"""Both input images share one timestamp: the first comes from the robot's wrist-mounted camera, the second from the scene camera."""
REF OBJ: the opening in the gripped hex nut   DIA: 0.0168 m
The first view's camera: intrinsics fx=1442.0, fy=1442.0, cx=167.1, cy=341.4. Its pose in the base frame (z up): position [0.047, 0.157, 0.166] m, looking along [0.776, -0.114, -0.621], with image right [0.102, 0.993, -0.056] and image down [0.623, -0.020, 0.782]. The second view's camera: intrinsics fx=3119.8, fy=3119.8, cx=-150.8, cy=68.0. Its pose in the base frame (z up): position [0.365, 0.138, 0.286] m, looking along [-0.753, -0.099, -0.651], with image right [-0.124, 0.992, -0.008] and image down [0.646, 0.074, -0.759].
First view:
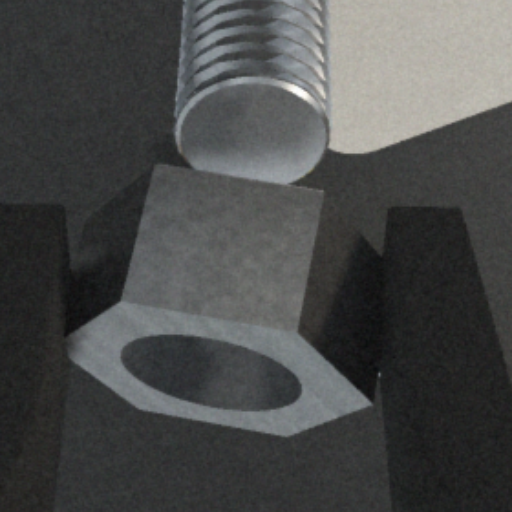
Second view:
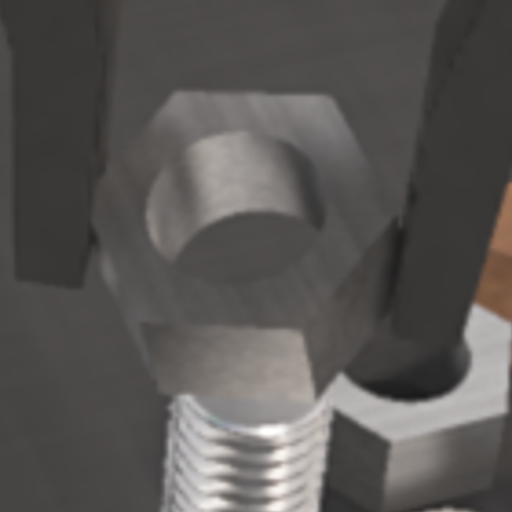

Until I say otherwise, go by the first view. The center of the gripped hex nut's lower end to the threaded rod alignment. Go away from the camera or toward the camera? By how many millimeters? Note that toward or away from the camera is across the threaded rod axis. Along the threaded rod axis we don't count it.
0.8 mm toward

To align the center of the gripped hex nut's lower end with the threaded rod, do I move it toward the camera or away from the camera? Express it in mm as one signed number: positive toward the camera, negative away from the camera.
+0.8

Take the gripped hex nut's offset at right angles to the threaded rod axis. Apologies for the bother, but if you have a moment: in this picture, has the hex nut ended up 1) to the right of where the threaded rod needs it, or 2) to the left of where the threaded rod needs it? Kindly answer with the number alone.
2

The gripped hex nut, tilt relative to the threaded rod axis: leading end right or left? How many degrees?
9.3° right

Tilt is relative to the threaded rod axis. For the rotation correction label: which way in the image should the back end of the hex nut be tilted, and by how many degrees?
Right, 9.3°

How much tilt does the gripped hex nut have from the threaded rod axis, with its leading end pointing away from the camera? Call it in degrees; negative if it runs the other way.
-15.5

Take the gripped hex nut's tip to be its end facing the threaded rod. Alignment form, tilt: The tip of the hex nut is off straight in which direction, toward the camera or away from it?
The tip is off straight by 15.5° toward the camera.

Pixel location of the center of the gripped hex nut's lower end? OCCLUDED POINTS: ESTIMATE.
(239, 242)

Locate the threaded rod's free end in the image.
(252, 138)

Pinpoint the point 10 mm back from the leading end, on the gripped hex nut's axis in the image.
(218, 338)

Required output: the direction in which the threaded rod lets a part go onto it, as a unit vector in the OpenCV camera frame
[0.06, -0.78, 0.62]

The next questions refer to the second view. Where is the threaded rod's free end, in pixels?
(254, 374)

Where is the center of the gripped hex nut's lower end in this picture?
(253, 283)

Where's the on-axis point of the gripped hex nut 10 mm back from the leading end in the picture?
(241, 227)

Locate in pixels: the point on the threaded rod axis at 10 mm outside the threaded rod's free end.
(262, 303)

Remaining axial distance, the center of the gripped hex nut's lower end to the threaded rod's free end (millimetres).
13.3 mm

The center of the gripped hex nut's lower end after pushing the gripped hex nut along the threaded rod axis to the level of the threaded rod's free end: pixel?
(243, 379)

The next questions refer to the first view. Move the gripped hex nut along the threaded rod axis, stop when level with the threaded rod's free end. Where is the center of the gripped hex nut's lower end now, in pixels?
(242, 144)

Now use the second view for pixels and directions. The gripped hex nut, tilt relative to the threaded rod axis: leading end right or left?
Right

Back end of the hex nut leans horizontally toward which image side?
Left

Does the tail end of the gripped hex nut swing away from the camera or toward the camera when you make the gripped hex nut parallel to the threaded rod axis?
Away
